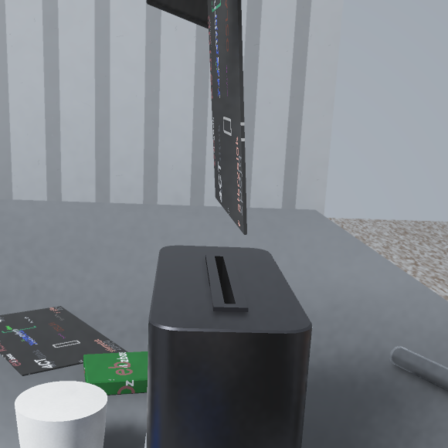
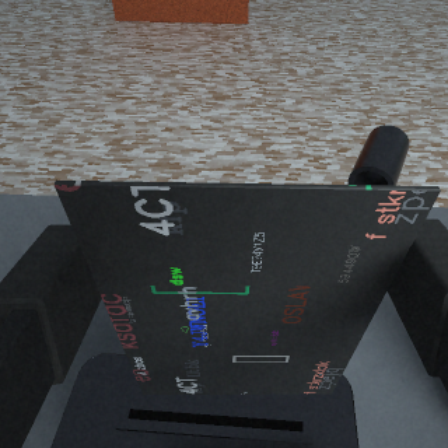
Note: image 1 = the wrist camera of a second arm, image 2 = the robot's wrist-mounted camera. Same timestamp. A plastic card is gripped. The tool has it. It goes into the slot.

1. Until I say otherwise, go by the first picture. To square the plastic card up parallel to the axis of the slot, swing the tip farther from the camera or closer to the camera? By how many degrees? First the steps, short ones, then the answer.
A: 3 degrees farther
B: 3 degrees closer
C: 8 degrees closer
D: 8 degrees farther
If it were straight, the plastic card would be seen about 81° from end-on
It's seen about 78° from end-on
Its top leans 81 - 78 = 3° closer to the camera, so its tip points farther from the camera
Answer: B
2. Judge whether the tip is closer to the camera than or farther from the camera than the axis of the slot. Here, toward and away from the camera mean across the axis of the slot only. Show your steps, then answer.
The first picture: tip at (229, 214), slot at (223, 276)
The second picture: tip at (238, 393), slot at (215, 420)
Let g be the gap along the axis, d the offset away from the first picture's camera, and s the offset to the right in the first picture
s ≈ 0.7 mm
In the first picture it looks 18.5 mm out along the axis: 0.97 g + 0.26 d = 18.5
In the second picture it looks 7.4 mm across the axis (right is positive): -0.95 d + 0.31 s = 7.4
Solving: g = 21.1 mm, d = -7.6 mm
Answer: Closer
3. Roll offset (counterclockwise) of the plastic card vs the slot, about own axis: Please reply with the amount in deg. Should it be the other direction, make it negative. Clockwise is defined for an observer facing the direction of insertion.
5
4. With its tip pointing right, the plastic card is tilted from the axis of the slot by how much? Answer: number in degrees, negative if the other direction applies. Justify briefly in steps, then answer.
Tip at (229, 214)
50 mm back along its center line: (222, 32)
If it were straight, that would be at (238, 33)
The difference has a component of 15.3 px left
At about 3.67 px/mm, that's 15.3 / 3.67 = 4.2 mm
Its top leans asin(4.2 / 50) = 5° that way, so its tip points right
Answer: 5
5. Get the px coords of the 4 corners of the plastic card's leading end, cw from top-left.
(215, 198), (218, 198), (246, 233), (242, 233)
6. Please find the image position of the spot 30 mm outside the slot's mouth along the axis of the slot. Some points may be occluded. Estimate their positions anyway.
(228, 181)
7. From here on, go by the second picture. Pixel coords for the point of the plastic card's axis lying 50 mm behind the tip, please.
(243, 309)
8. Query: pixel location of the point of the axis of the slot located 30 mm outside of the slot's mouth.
(210, 377)
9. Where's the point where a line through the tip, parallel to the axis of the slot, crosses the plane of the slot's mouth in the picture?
(238, 421)
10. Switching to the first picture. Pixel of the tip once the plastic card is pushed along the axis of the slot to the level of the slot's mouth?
(225, 283)
